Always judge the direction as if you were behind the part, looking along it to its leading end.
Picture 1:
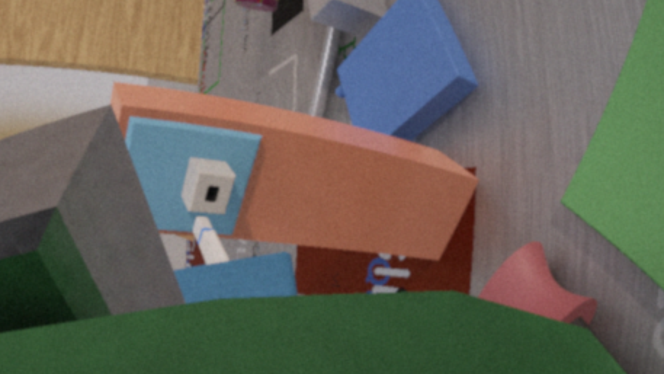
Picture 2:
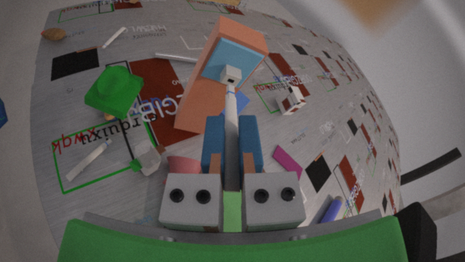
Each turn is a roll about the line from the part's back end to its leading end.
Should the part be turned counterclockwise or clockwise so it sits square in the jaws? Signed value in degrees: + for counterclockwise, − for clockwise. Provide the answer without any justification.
29.3
